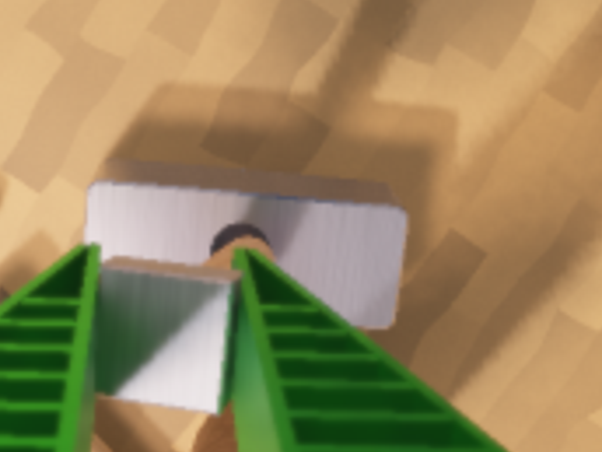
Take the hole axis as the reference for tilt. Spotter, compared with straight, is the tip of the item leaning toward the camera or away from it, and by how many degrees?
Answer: Away from the camera, 8°
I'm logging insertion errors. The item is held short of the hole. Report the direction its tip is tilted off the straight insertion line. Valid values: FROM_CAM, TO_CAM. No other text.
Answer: FROM_CAM
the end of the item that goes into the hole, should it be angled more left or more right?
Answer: left
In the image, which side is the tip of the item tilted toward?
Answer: Right
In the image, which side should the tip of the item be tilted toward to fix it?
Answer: Left
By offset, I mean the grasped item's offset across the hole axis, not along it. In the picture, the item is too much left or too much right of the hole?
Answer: Too much right
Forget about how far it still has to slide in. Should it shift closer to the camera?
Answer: Yes
